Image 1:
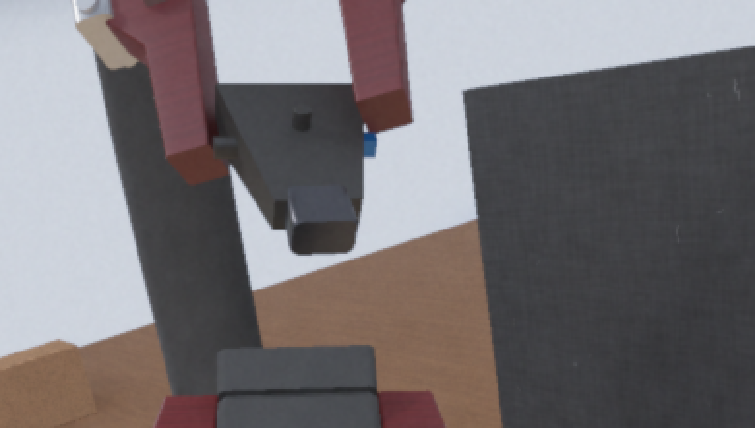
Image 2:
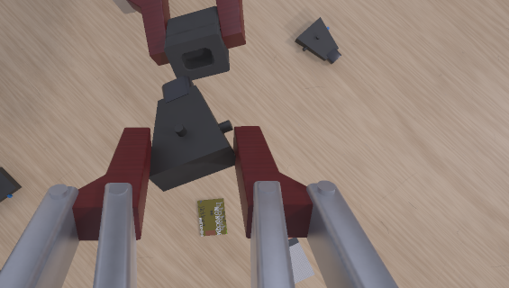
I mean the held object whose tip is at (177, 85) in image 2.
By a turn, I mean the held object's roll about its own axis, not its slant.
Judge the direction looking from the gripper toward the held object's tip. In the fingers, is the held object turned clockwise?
no

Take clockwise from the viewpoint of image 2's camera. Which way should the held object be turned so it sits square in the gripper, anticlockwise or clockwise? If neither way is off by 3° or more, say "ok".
clockwise

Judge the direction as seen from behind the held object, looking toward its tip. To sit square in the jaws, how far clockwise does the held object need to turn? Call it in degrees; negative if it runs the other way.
23
